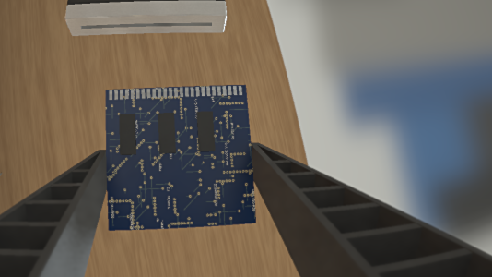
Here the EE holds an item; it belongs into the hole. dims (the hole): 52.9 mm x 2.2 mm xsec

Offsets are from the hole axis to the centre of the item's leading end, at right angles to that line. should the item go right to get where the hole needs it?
no

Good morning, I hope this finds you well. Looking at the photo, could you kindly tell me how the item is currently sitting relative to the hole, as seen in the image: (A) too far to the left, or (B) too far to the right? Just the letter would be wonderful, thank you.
B

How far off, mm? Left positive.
-11.8 mm

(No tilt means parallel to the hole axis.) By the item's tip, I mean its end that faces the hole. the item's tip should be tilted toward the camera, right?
no

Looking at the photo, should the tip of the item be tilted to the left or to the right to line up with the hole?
To the right.

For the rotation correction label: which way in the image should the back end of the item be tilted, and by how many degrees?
Left, 2°
